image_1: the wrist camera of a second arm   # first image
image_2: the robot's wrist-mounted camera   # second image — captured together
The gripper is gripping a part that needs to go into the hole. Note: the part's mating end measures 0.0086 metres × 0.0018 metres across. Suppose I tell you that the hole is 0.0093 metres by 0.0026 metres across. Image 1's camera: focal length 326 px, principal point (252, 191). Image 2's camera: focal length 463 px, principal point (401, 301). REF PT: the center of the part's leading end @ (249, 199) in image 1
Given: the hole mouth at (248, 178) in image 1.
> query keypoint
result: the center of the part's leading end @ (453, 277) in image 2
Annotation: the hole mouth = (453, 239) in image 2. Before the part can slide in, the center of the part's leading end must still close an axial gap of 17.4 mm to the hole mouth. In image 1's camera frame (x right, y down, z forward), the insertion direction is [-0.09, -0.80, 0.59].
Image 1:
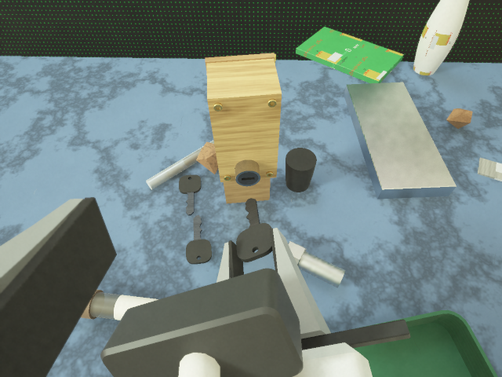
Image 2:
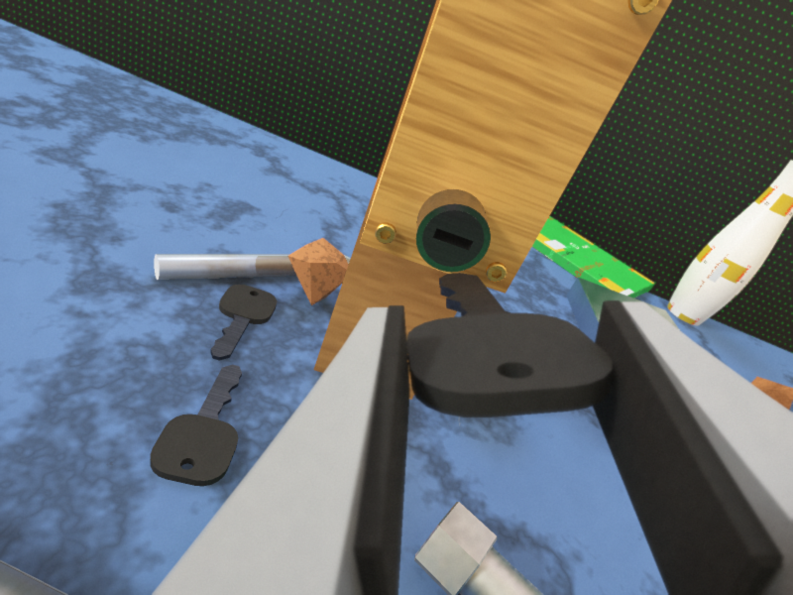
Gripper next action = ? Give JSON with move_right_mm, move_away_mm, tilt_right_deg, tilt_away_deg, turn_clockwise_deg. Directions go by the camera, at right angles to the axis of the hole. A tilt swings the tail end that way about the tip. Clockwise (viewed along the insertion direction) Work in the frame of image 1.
{"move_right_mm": 0.3, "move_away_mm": -0.7, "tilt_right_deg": -1, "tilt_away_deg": 16, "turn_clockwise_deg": 23}
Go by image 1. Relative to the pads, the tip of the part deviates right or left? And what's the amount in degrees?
Left, 6°
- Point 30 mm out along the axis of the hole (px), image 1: (251, 214)
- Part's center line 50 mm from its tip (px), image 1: (257, 256)
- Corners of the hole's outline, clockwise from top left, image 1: (241, 178), (254, 177), (254, 179), (241, 180)
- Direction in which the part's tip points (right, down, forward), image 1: [-0.09, -0.61, 0.79]
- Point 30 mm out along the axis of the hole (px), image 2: (459, 308)
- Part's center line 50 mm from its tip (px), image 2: (526, 401)
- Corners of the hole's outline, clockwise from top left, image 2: (436, 228), (473, 241), (468, 250), (432, 237)
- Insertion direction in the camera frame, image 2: [0.06, -0.54, 0.84]
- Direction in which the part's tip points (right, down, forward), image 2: [-0.04, -0.30, 0.95]
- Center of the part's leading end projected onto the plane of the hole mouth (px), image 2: (450, 241)
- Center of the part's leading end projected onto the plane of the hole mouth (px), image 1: (247, 179)
